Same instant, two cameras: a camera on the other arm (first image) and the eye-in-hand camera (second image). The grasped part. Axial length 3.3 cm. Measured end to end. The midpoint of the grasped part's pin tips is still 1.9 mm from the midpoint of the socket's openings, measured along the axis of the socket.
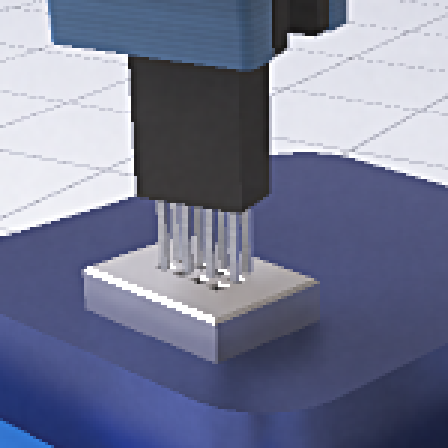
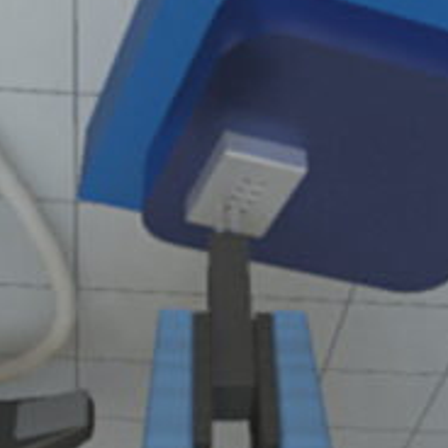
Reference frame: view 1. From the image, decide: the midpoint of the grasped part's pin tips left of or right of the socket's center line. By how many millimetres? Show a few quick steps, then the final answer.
Tip at (206, 269), socket at (200, 272)
Gap along the axis ≈ 1.9 mm
Pushed straight in, it lands at (207, 287)
Its miss has a component of 6.0 px right
Scale that way ≈ 10.17 px/mm
Offset = 6.0 / 10.17 = 0.6 mm
Answer: right, 0.6 mm
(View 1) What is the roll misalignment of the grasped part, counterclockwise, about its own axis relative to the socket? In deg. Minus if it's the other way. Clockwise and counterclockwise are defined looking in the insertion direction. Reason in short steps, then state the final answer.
Across its tip, its midline runs from (168, 262) to (245, 276)
Matched to the socket, that would run from (177, 258) to (236, 280)
So it's rolled about 19° counterclockwise
Answer: 19
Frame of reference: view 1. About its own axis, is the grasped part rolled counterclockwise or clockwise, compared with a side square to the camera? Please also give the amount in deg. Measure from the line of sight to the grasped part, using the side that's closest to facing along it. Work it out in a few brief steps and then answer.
Across its tip, its midline runs from (168, 262) to (245, 276)
Square to the camera, that would run from (163, 270) to (249, 268)
So it's rolled about 29° clockwise
Answer: clockwise, 29°
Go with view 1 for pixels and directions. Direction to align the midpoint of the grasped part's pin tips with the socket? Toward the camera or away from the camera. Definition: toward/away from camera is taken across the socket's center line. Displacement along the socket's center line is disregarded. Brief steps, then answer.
View 1: tip at (206, 269), socket at (200, 272)
View 2: tip at (225, 215), socket at (244, 197)
Let g be the gap along the axis, d the offset away from view 1's camera, and s the offset to the right in view 1
s ≈ 0.6 mm
In view 1 it looks 0.3 mm out along the axis: 0.93 g + 0.38 d = 0.3
In view 2 it looks -3.4 mm across the axis (right is positive): 0.91 d + 0.41 s = -3.4
Solving: g = 2.0 mm, d = -4.0 mm
Answer: away
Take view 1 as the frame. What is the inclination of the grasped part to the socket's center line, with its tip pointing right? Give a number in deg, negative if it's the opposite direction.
0
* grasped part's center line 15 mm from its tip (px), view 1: (201, 120)
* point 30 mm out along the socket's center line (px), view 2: (253, 364)
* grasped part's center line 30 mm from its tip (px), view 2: (231, 386)
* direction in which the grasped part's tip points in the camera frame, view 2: [0.00, -0.65, 0.76]
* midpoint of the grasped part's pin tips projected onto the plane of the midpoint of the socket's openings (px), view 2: (225, 206)
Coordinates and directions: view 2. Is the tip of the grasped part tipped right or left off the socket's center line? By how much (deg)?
0°
